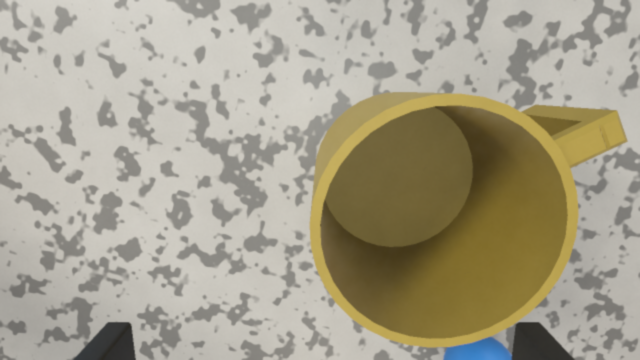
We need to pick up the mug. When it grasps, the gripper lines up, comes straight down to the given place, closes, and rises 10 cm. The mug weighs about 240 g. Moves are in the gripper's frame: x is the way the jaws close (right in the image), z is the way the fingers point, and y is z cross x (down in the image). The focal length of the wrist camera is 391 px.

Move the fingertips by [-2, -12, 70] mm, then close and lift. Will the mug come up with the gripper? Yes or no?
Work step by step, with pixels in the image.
Open fingertips: [206, 213] and [428, 213]
Their height above the table: 56 mm
Way in: clear.
The fingers overlap it by 30 mm from their tips.
Width at the pads: 4 mm
Once gripped, the pads press on it about 5° from head-on.
Weight: about 240 g
Center of mass: [421, 185], 47 mm horizontally from the middle of where it's gripped
The pads can hold that.
Answer: Yes

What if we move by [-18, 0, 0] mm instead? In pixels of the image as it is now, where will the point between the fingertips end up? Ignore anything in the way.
[248, 352]

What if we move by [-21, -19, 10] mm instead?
[238, 260]

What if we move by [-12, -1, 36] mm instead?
[286, 279]

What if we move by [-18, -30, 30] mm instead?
[262, 197]

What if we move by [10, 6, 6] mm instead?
[362, 358]

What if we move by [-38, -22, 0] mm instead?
[154, 267]
